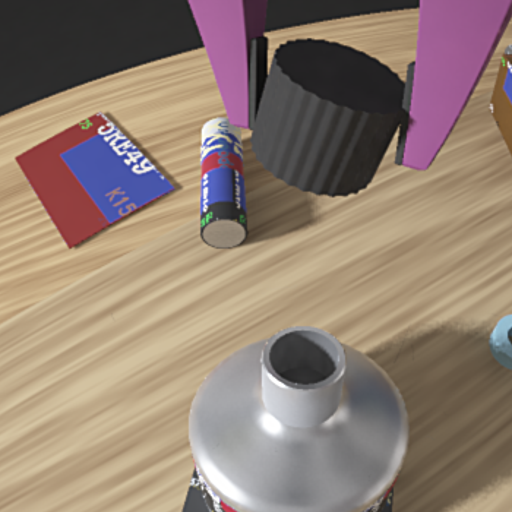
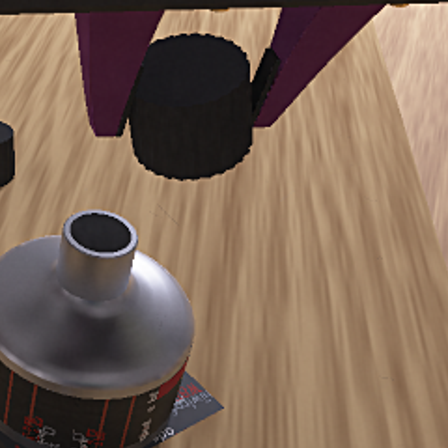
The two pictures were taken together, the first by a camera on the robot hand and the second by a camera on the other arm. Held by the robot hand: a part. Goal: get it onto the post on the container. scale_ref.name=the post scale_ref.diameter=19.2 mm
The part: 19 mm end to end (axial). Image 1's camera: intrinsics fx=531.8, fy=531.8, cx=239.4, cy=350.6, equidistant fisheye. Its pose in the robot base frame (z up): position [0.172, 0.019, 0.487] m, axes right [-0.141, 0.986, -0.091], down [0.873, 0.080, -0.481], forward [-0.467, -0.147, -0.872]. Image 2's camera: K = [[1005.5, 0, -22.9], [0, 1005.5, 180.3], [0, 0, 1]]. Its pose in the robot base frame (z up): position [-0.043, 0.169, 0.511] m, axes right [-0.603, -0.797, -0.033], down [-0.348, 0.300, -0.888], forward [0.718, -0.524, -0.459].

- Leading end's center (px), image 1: [313, 153]
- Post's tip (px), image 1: [304, 356]
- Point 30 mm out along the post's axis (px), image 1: [310, 251]
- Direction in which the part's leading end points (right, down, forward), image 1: [-0.20, 0.50, 0.84]
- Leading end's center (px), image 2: [191, 141]
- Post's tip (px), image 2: [100, 232]
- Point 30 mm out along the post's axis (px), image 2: [120, 134]
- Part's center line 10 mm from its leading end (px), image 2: [188, 104]
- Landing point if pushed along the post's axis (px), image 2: [158, 276]
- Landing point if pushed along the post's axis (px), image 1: [306, 295]
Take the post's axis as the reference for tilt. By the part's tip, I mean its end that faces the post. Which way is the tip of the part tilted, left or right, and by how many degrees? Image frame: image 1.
Left, 15 degrees
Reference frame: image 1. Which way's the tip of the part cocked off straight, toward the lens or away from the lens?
Away
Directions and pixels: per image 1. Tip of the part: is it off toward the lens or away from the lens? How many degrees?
Away from the lens, 8°
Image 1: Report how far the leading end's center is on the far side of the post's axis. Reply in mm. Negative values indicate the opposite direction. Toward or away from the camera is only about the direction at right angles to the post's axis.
19.7
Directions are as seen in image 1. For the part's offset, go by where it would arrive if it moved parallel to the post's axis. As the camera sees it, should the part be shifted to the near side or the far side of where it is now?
the near side
